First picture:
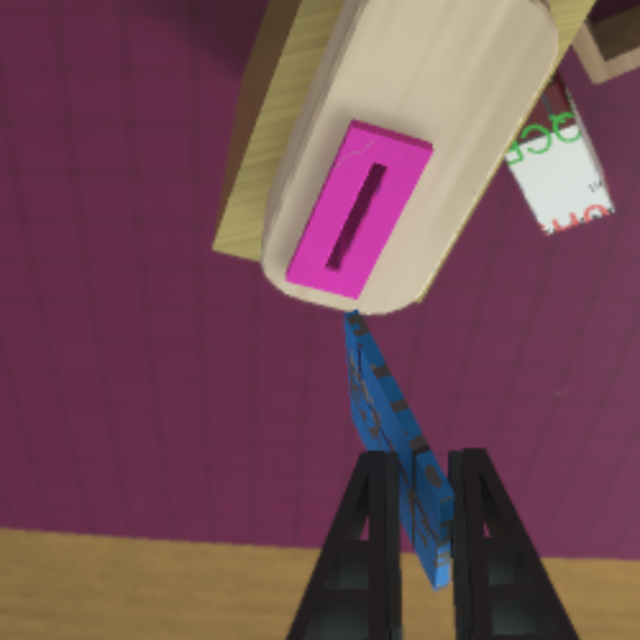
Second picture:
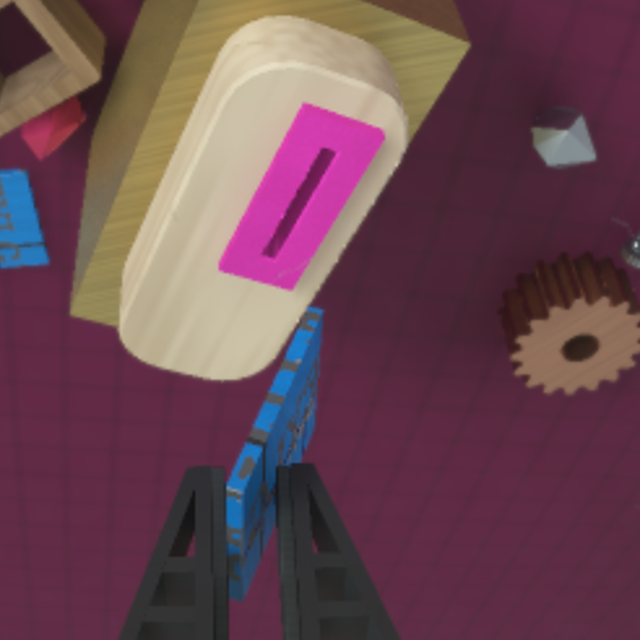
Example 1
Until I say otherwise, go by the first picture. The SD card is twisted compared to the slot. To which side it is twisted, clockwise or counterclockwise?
Counterclockwise
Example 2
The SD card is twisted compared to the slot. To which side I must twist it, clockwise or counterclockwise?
Clockwise
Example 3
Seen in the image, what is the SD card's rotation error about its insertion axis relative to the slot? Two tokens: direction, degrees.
anticlockwise 23
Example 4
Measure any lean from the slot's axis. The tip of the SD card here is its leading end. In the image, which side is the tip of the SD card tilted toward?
Left
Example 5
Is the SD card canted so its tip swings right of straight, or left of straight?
Left
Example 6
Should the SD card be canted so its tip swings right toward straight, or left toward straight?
Right
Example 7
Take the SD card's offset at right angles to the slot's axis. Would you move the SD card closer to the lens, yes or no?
No
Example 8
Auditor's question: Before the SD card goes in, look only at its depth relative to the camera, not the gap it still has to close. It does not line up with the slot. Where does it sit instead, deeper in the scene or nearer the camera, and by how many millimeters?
Nearer the camera, 1 mm
